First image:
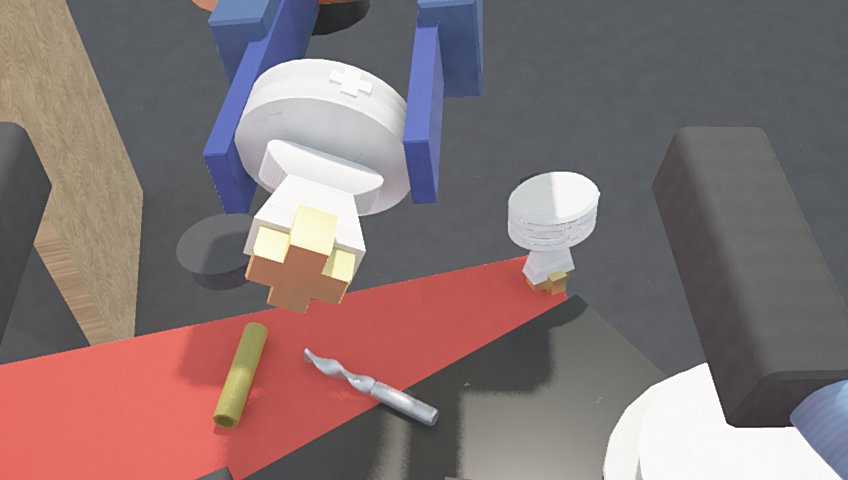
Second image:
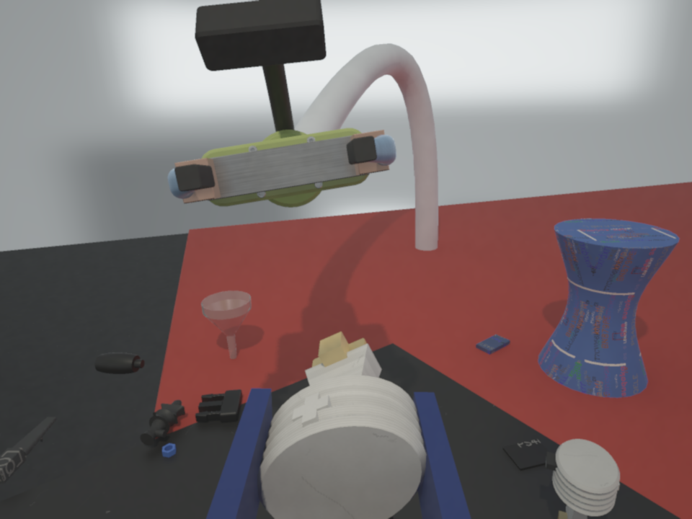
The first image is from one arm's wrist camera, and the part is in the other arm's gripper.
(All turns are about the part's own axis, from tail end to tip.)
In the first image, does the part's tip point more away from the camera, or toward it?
Toward
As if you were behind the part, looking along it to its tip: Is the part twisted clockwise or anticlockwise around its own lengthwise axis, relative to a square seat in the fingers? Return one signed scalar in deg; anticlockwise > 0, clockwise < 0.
28
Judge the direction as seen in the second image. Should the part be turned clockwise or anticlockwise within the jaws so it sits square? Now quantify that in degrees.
Clockwise, 28°
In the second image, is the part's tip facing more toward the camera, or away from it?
Away
